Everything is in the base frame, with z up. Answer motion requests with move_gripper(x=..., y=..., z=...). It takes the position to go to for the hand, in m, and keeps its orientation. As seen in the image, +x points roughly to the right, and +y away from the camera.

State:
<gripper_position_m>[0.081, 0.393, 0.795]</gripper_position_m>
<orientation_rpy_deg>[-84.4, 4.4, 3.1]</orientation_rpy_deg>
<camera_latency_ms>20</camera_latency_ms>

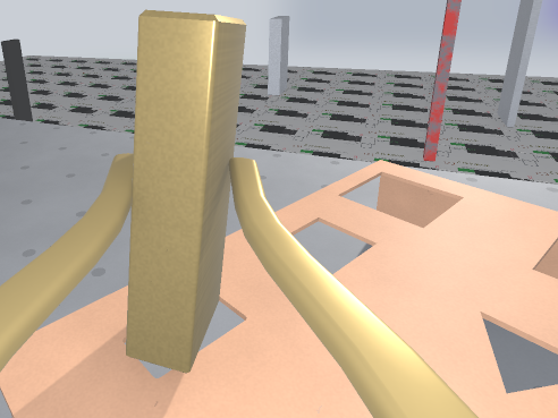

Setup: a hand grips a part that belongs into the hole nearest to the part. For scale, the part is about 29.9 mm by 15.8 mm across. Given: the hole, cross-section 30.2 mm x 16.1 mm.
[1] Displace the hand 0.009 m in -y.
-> move_gripper(x=0.081, y=0.384, z=0.795)
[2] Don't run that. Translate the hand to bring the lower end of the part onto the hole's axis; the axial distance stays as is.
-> move_gripper(x=0.083, y=0.395, z=0.795)
